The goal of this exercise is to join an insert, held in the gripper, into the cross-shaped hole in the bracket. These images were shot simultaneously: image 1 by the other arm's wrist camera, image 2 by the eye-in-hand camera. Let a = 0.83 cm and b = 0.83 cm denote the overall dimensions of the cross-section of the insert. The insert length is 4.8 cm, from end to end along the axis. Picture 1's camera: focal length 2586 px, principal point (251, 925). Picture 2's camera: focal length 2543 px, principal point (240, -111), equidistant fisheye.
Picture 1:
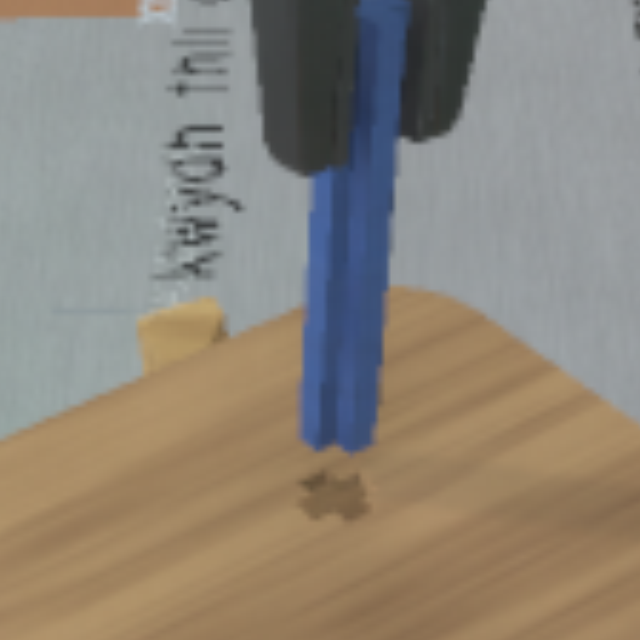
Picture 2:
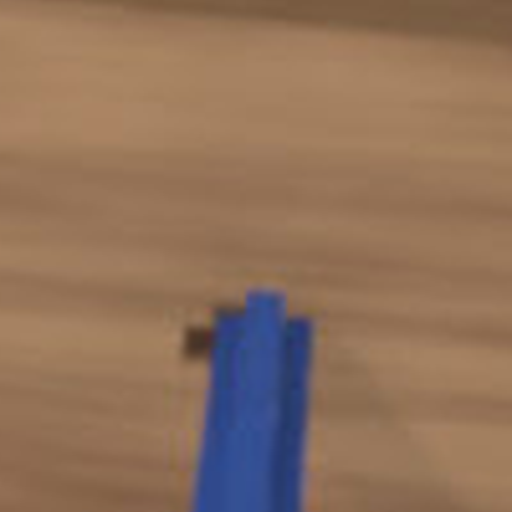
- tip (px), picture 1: (337, 432)
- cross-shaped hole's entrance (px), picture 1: (337, 495)
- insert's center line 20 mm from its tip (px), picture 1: (348, 267)
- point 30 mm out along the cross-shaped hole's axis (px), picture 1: (333, 254)
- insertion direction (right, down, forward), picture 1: [0.04, 0.68, 0.73]
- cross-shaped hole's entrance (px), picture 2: (231, 349)
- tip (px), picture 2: (265, 332)
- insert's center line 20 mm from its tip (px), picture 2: (254, 445)
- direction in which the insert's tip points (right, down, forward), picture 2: [0.05, -0.30, 0.95]
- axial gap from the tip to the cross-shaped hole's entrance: 4.4 mm
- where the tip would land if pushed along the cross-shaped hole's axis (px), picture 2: (271, 310)
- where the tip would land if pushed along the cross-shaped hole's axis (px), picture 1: (338, 464)

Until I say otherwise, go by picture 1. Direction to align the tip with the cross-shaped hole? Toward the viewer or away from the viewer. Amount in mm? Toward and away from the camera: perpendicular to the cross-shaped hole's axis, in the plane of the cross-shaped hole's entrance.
toward, 5.5 mm

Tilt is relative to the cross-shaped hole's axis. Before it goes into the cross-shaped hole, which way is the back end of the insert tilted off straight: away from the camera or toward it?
The back end is tilted 3° away from the camera.

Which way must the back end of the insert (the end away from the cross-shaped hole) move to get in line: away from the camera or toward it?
Toward it

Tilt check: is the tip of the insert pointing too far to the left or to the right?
left

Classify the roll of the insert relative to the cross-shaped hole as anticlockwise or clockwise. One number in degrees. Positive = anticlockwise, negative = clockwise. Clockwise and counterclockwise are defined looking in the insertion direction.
+2

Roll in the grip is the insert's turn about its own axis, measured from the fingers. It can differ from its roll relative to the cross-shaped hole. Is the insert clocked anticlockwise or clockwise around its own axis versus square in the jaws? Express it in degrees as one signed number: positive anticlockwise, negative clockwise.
-1
